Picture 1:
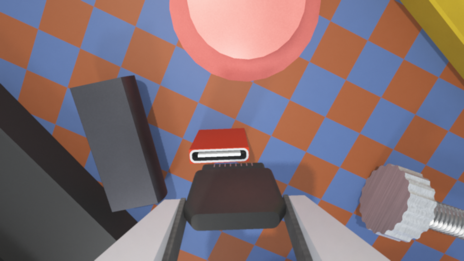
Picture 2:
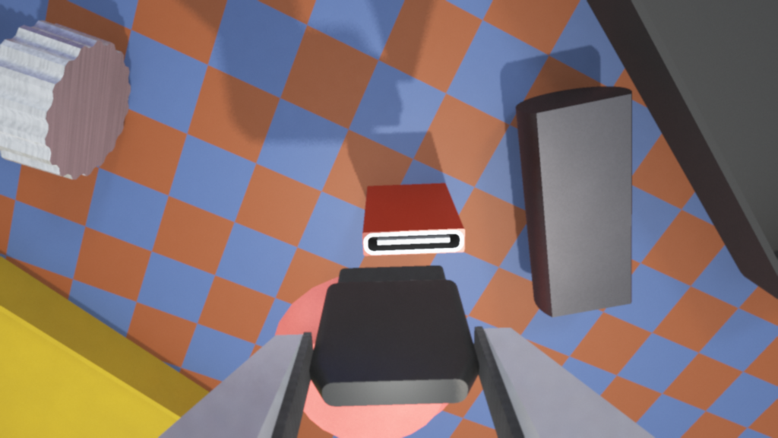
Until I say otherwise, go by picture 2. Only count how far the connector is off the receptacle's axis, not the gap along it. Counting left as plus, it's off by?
7.6 mm
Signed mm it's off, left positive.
7.6 mm
